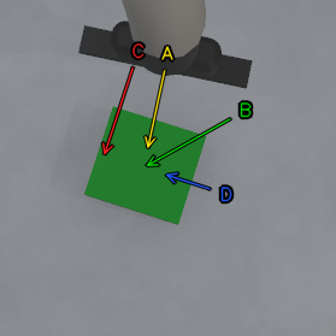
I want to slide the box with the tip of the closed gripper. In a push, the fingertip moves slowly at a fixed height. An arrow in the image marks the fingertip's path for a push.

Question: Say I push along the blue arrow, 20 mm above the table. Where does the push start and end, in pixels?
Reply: From [209, 188] to [166, 175]

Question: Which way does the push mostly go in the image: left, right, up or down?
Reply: left

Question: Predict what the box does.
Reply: It slides along with almost no turn.
